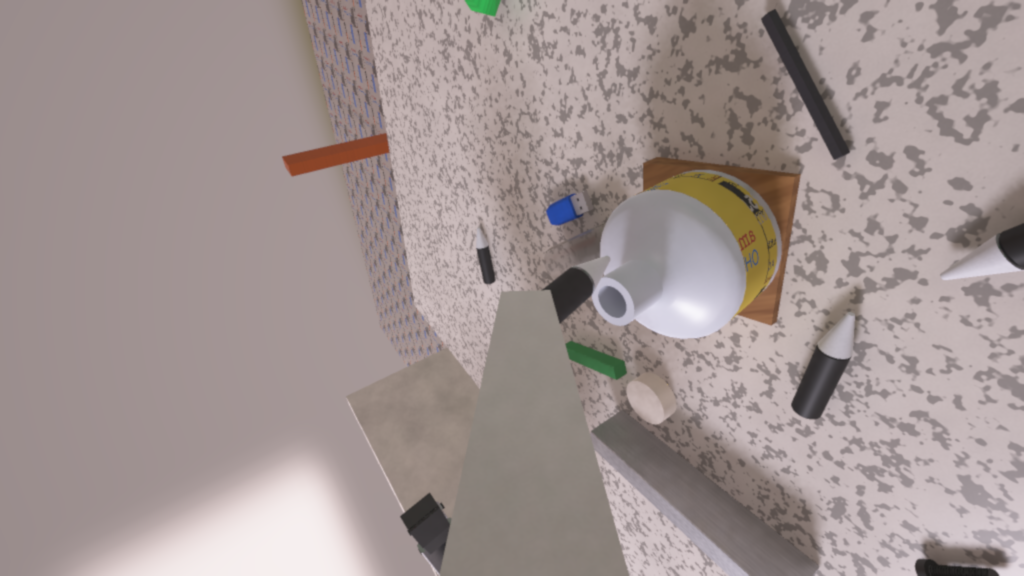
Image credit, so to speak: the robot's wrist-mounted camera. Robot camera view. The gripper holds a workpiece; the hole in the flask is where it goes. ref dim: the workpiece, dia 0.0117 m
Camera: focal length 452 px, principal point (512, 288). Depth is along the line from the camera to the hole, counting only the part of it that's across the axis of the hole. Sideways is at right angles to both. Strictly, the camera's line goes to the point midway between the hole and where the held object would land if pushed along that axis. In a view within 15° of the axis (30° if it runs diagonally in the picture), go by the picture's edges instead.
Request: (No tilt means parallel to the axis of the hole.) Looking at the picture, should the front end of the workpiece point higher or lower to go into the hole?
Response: lower
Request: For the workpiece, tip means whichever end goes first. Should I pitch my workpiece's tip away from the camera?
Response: No.
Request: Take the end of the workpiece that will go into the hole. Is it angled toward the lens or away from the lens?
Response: Away from the lens
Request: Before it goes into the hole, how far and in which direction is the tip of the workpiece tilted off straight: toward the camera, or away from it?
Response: 2.3° away from the camera
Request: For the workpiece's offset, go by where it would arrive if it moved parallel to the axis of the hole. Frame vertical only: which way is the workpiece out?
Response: Toward the top
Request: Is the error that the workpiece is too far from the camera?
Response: No
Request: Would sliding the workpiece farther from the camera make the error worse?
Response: No
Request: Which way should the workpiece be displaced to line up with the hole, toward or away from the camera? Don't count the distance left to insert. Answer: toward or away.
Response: away
